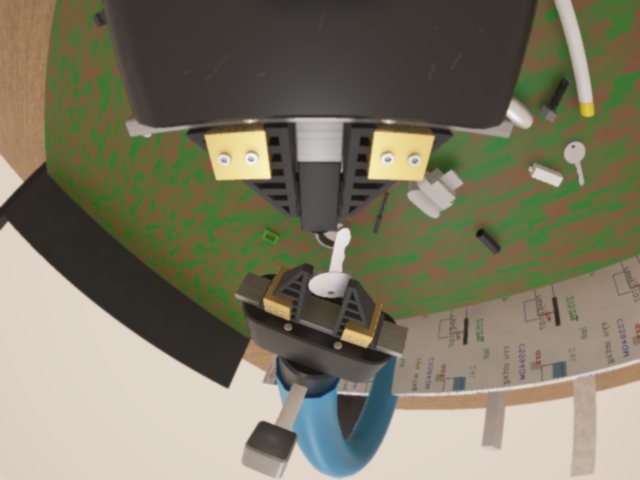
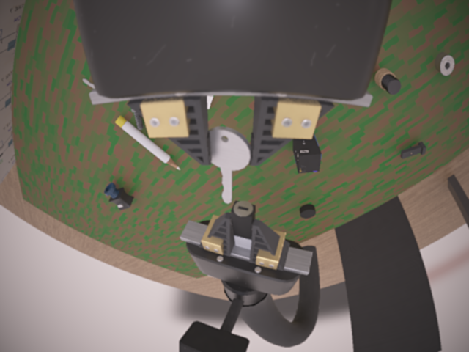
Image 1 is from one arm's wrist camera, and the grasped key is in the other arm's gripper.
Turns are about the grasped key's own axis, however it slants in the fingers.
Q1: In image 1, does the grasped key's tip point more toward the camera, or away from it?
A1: toward
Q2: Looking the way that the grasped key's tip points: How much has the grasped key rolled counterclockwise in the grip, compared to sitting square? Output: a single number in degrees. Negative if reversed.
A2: -20
